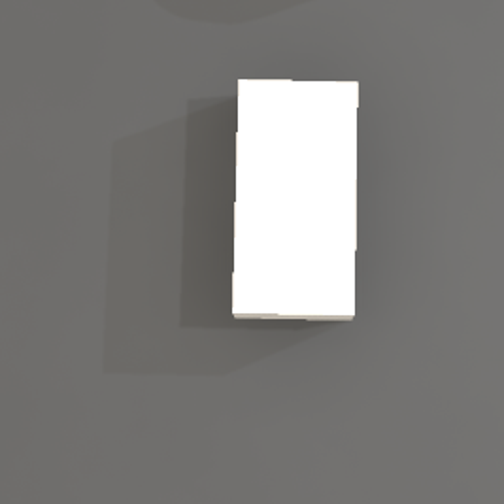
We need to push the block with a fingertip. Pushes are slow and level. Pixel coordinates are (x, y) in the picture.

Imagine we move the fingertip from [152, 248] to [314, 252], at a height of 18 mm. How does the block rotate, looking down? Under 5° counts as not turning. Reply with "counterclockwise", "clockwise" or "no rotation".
counterclockwise

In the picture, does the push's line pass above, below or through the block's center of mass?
Below it

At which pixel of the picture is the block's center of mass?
[295, 201]

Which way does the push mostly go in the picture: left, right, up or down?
right
